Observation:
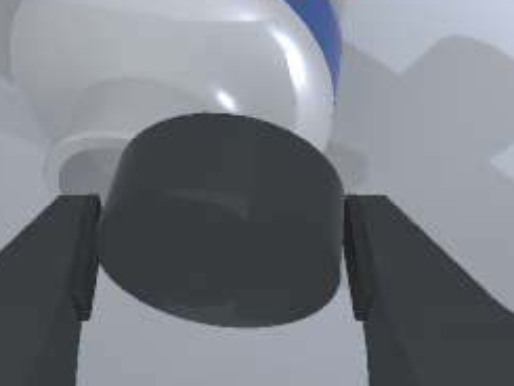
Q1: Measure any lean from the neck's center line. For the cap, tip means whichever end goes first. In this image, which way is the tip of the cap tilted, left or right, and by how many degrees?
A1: Left, 3 degrees

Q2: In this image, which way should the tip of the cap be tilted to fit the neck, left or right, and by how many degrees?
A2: Right, 3 degrees

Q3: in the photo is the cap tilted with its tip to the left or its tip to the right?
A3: left

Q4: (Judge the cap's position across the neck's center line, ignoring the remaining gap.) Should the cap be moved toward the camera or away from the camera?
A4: away from the camera

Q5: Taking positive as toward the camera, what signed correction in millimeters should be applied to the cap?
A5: -13.4 mm

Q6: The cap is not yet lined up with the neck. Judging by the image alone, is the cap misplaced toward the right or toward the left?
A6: Toward the right

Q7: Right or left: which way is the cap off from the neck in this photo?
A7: It's off to the right.

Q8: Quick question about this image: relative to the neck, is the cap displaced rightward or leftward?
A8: It's displaced rightward.
